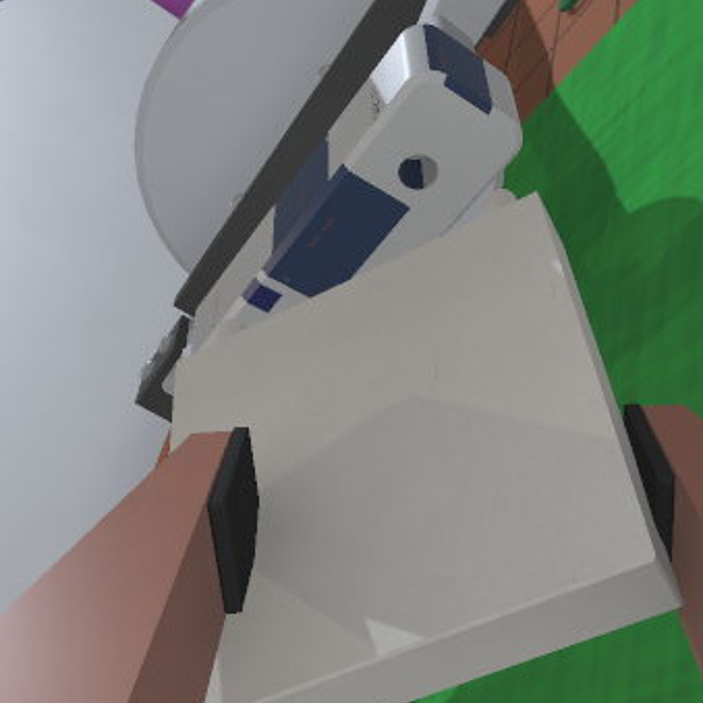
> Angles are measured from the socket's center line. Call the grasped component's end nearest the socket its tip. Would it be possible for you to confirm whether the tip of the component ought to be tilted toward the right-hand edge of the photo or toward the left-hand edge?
It ought to be tilted toward the right-hand edge.

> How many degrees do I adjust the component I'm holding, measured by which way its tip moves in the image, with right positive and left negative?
3°

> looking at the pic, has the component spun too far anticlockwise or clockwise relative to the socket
clockwise

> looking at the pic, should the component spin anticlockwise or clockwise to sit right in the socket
anticlockwise

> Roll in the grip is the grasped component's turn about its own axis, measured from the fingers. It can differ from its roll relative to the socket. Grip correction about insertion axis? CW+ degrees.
+23°

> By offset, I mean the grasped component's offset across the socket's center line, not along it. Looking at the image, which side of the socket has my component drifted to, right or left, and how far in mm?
Right, 4.3 mm

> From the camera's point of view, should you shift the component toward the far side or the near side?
The far side
